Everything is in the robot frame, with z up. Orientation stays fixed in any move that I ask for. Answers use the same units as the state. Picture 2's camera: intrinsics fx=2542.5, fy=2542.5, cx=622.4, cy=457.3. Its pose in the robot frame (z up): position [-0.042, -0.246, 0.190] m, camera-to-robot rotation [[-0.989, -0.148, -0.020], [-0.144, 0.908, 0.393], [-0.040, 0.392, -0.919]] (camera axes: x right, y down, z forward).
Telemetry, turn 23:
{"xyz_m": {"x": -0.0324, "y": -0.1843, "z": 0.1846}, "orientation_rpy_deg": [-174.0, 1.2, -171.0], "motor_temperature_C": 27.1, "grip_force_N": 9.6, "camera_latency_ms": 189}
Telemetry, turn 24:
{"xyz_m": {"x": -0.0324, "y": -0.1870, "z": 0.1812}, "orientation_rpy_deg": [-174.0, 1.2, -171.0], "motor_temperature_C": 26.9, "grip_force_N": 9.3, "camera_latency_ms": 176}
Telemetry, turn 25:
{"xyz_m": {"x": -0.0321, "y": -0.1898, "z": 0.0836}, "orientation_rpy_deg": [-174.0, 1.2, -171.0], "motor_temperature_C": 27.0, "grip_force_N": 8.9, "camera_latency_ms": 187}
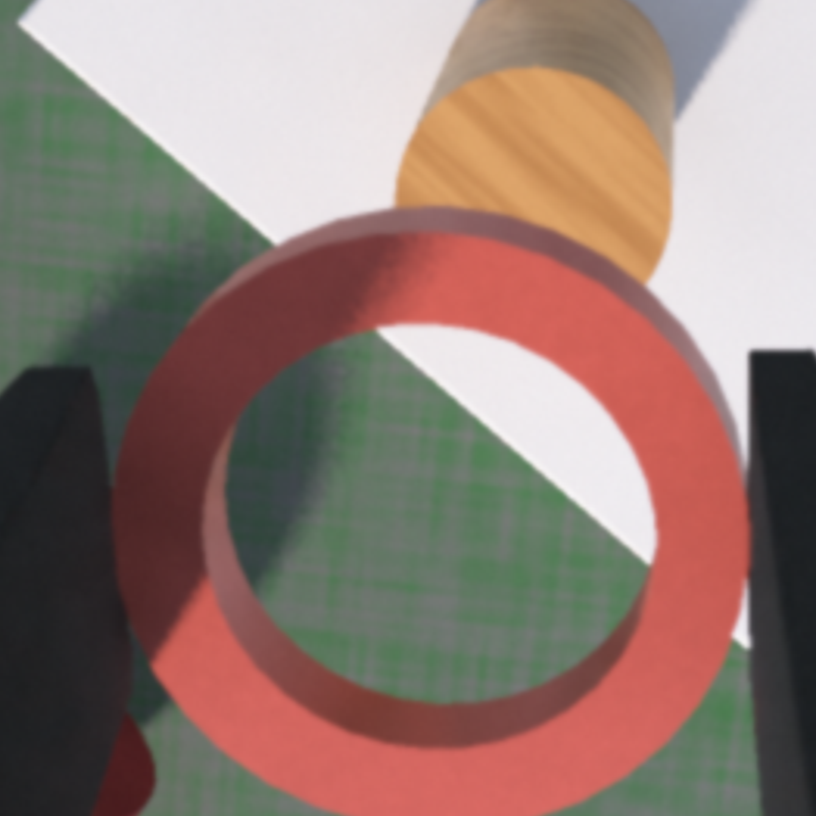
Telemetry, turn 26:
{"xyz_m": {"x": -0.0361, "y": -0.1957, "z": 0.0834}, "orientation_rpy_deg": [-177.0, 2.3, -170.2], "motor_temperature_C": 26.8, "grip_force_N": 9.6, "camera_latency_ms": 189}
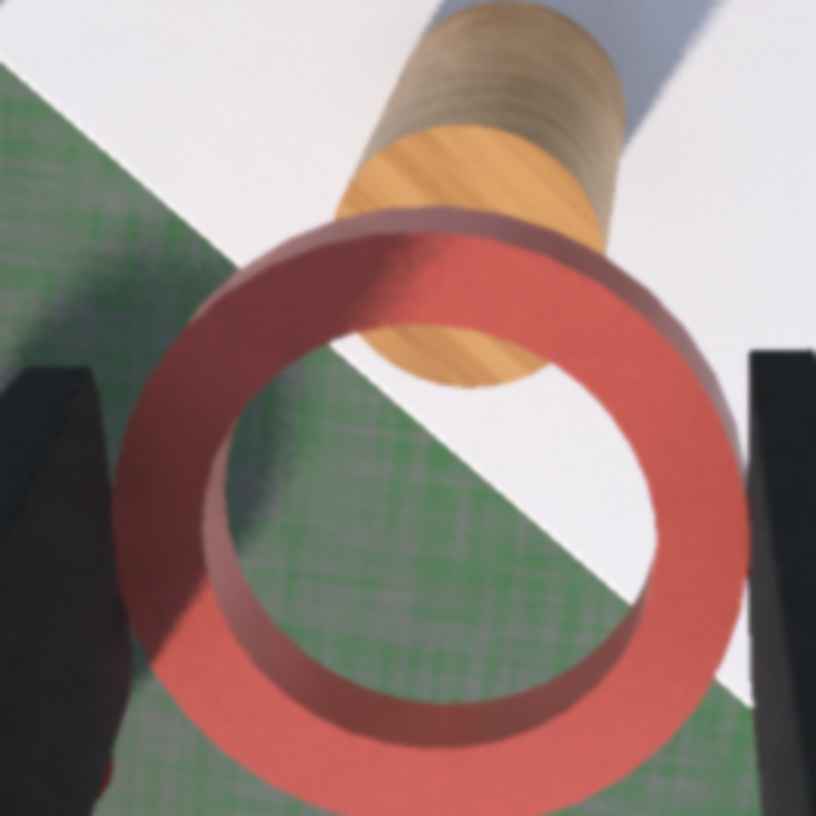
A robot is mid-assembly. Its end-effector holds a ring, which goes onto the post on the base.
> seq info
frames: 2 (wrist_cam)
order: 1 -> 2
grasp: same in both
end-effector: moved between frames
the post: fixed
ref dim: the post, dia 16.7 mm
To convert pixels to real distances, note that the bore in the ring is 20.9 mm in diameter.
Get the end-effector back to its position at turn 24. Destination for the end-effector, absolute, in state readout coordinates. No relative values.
{"x": -0.0324, "y": -0.1870, "z": 0.1812}
